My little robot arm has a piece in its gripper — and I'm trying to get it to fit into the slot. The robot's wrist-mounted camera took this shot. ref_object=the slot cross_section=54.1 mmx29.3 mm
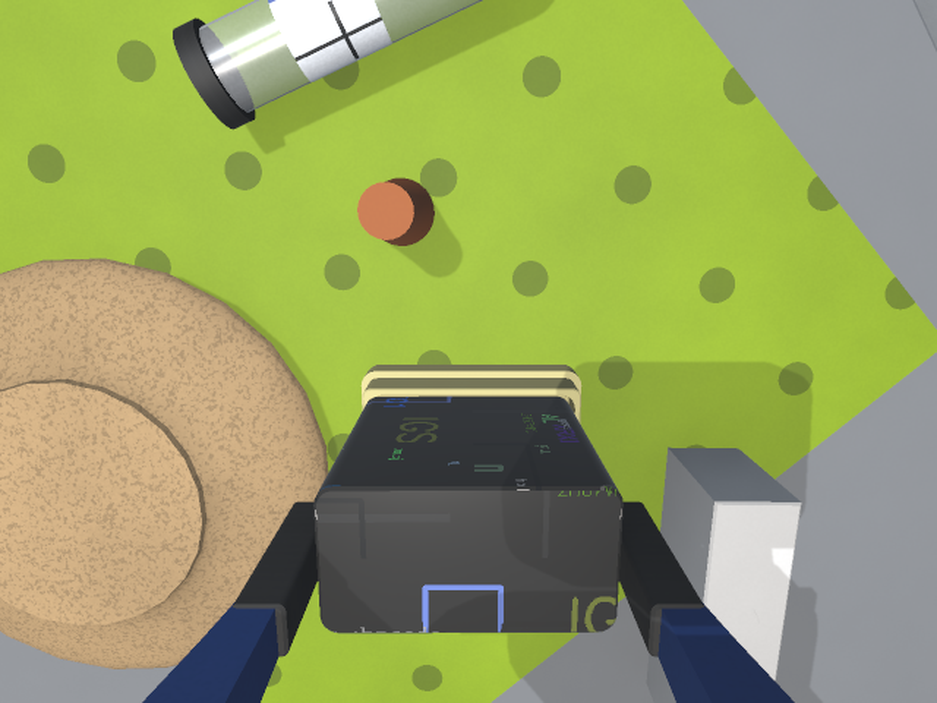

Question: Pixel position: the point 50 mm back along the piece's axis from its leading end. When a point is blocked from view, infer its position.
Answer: (468, 547)
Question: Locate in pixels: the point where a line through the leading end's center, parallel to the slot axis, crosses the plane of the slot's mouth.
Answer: (467, 446)
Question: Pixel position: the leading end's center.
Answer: (467, 447)
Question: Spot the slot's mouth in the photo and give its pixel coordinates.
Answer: (471, 447)
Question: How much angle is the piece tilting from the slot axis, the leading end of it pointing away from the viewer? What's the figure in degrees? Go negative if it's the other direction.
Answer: 0.6
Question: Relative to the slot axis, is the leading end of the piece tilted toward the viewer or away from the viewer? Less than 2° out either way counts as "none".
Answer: none
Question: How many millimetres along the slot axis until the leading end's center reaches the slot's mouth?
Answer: 0.4 mm
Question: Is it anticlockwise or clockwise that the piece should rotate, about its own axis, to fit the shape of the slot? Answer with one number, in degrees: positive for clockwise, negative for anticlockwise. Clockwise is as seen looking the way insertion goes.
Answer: 0.0
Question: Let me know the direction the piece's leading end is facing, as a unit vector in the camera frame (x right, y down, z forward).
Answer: [-0.01, -0.21, 0.98]
